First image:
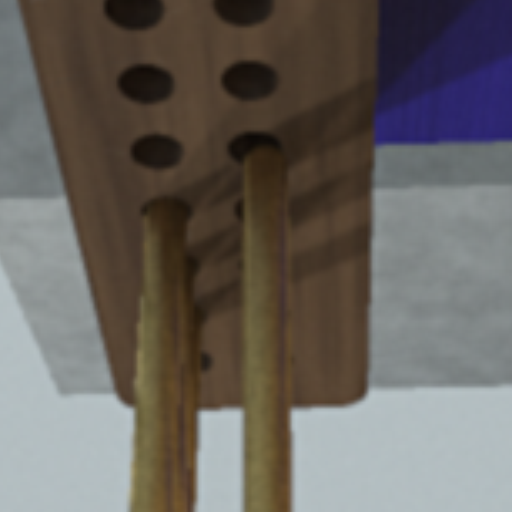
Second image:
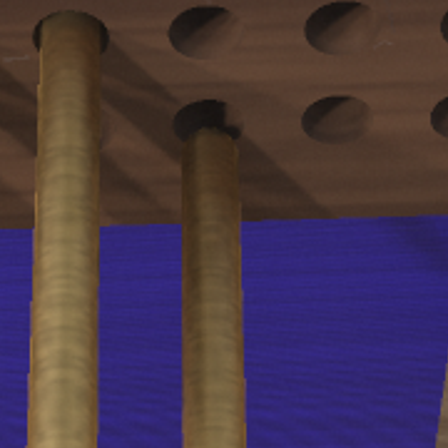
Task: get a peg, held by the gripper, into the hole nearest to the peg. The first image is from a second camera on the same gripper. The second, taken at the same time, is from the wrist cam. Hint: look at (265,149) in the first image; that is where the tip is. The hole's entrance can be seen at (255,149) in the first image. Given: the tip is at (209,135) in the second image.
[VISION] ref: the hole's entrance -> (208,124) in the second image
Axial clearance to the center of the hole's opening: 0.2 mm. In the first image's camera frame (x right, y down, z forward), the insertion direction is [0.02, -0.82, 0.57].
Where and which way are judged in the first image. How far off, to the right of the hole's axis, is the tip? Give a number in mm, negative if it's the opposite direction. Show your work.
Tip at (265,149), hole at (255,149)
Gap along the axis ≈ 0.2 mm
Pushed straight in, it lands at (265,148)
Its miss has a component of 10.6 px to the right
Scale that way ≈ 10.82 px/mm
Offset = 10.6 / 10.82 = 1.0 mm
Final answer: 1.0

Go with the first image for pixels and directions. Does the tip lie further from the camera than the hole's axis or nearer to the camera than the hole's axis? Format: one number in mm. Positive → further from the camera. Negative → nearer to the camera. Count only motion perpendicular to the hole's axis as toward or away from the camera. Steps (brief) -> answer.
The first image: tip at (265,149), hole at (255,149)
The second image: tip at (209,135), hole at (208,124)
Let g be the gap along the axis, d the offset away from the first image's camera, and s the offset to the right in the first image
s ≈ 1.0 mm
In the first image it looks 0.1 mm out along the axis: 0.76 g + 0.65 d = 0.1
In the second image it looks 0.0 mm across the axis (right is positive): -1.0 d - 0.06 s = 0.0
Solving: g = 0.2 mm, d = -0.1 mm
Final answer: -0.1

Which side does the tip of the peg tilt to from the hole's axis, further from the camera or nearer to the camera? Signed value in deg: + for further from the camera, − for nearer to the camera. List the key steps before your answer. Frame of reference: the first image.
Tip at (265,149)
30 mm back along its center line: (267,439)
If it were straight, that would be at (265,436)
The difference has a component of 2.8 px further from the camera
At about 6.11 px/mm, that's 2.8 / 6.11 = 0.5 mm
Its tail end leans asin(0.5 / 30) = 1° that way, so its tip points nearer to the camera
Final answer: -1

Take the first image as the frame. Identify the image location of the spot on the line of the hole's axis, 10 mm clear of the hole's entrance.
(254,235)

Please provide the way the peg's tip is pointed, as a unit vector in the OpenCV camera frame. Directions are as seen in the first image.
[0.01, -0.83, 0.56]

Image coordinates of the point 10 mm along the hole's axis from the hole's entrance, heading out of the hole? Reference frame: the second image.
(212,234)

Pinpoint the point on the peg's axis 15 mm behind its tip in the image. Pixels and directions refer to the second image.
(212,305)

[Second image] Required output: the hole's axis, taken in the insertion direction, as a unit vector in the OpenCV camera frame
[-0.02, -0.80, 0.60]

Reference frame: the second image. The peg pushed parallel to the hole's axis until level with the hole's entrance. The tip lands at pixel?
(209,133)
